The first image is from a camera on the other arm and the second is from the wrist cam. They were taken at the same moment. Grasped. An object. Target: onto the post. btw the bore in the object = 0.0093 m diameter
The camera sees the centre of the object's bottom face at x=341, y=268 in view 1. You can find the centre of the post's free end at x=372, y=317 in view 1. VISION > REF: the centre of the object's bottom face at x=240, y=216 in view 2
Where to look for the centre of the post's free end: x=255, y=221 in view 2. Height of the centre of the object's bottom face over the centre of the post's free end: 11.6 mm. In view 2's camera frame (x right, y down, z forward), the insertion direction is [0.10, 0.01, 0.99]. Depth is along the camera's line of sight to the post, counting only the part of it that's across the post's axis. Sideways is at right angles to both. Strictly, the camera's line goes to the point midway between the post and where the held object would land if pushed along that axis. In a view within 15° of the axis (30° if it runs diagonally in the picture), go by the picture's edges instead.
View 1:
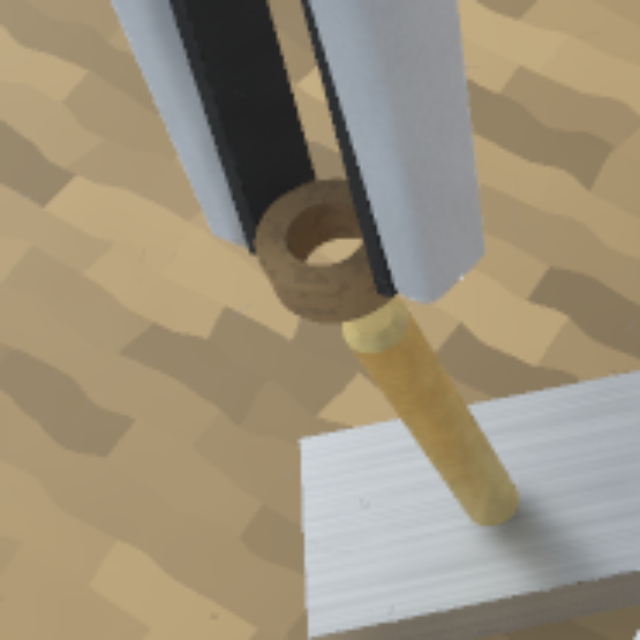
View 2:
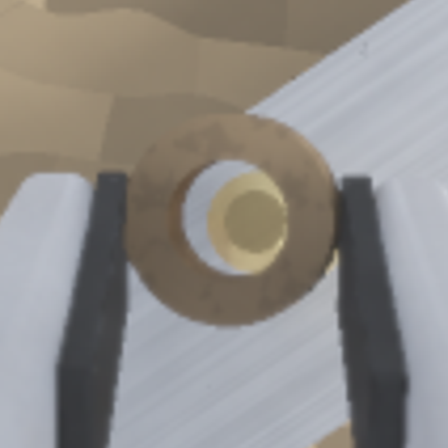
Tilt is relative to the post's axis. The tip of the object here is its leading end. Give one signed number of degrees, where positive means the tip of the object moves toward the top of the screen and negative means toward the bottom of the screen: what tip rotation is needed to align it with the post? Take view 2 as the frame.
-5

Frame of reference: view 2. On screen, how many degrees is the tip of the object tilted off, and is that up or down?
5°, up

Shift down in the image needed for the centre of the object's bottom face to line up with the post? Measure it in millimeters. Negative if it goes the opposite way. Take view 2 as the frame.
0
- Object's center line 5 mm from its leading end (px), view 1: x=330, y=244
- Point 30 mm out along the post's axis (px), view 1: x=283, y=181
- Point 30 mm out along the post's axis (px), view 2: x=215, y=204
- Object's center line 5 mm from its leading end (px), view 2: x=231, y=219
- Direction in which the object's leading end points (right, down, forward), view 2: [0.15, -0.08, 0.99]
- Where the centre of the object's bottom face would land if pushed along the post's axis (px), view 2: x=254, y=222
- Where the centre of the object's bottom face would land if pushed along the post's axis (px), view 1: x=373, y=316
